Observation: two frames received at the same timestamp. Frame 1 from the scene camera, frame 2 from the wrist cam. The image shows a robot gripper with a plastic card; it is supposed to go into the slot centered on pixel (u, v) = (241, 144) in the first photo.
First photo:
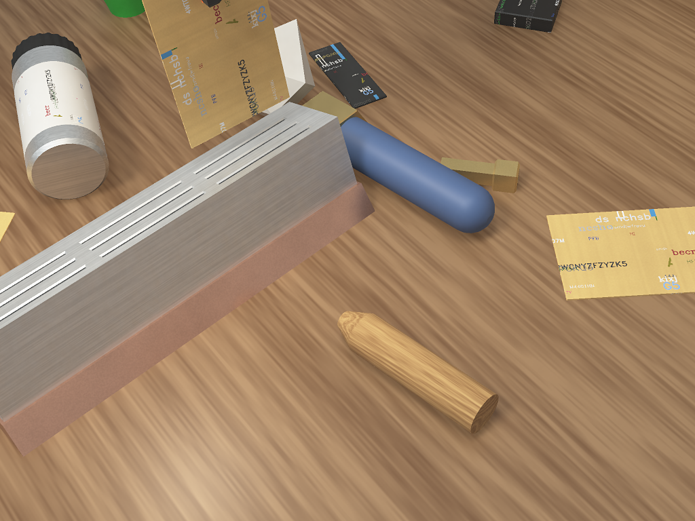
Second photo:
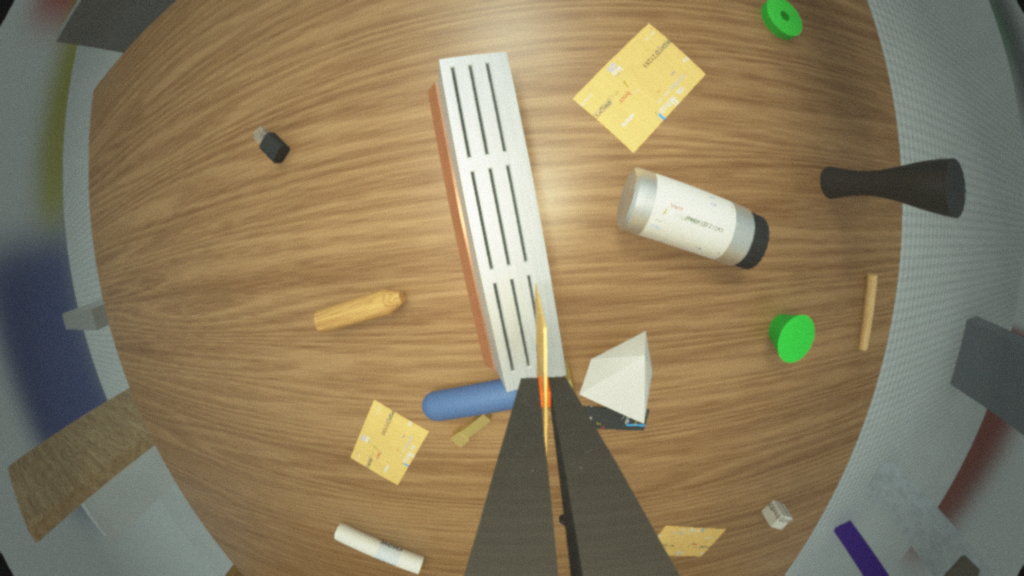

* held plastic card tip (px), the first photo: [241, 122]
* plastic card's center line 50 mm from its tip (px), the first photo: [216, 33]
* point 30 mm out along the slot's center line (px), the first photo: [221, 89]
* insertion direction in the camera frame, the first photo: [0.25, 0.80, 0.55]
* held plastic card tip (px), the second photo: [536, 331]
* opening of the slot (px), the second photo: [537, 320]
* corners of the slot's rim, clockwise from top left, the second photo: [527, 277], [530, 276], [545, 360], [543, 361]
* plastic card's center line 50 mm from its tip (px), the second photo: [540, 365]
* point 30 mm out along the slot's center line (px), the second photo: [553, 336]
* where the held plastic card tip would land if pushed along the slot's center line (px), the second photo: [530, 325]
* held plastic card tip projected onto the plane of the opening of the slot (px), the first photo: [249, 145]
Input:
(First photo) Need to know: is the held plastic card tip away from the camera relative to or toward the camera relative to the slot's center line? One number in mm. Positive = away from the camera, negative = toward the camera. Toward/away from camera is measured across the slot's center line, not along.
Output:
-3.0
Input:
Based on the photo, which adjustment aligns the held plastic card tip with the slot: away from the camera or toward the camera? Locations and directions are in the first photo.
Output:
away
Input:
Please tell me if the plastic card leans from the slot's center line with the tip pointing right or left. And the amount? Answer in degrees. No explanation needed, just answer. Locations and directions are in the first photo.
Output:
left, 3 deg
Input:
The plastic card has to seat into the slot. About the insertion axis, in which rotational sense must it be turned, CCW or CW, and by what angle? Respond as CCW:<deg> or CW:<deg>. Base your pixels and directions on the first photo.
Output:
CCW:9
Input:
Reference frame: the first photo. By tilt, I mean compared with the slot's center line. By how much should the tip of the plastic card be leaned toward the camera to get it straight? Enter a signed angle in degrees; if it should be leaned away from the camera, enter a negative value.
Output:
14°
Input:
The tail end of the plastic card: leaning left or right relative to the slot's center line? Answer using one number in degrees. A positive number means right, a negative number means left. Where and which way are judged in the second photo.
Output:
-14
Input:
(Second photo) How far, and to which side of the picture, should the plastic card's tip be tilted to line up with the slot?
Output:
14° to the left
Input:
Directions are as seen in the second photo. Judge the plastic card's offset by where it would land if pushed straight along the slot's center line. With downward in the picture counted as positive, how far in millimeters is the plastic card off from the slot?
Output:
+2.7 mm
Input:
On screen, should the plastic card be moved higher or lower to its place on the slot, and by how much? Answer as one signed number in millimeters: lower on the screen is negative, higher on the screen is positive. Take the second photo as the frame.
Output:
+2.7 mm
